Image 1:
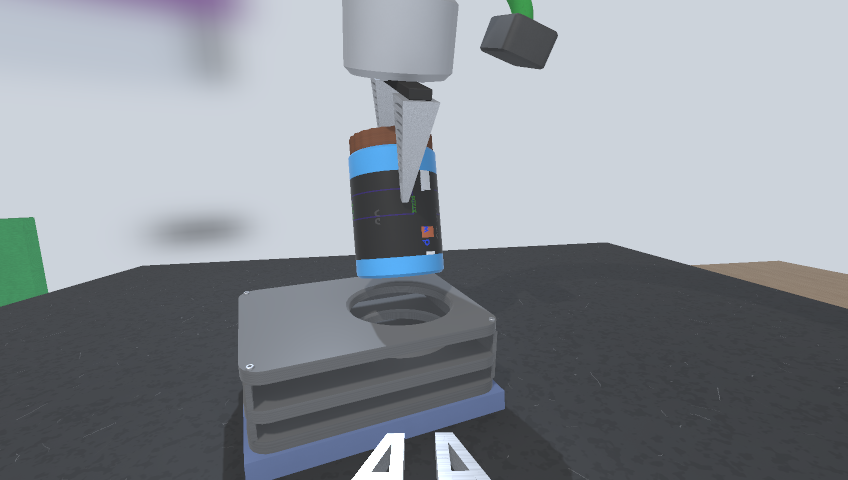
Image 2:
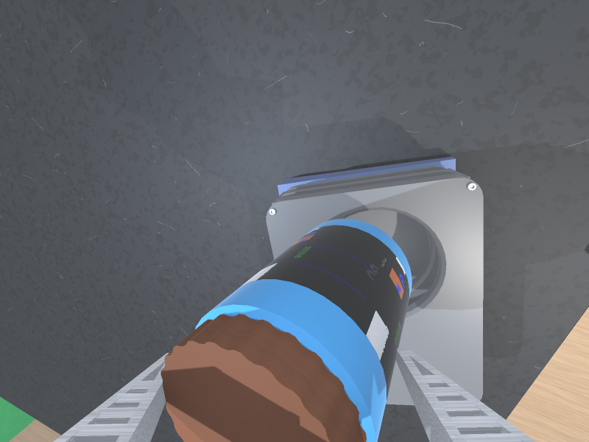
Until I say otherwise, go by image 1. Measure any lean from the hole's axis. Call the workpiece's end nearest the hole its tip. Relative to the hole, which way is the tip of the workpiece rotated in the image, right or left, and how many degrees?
Right, 4 degrees
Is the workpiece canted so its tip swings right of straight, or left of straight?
Right
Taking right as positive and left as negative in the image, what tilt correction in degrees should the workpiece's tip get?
-4°
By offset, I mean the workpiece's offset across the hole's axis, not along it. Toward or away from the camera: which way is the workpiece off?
Away from the camera
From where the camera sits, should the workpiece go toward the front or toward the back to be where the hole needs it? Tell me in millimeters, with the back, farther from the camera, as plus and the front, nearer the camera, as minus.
-16 mm
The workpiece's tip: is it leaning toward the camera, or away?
toward
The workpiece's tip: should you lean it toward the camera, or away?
away
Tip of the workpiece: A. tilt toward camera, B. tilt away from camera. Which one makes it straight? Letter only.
B
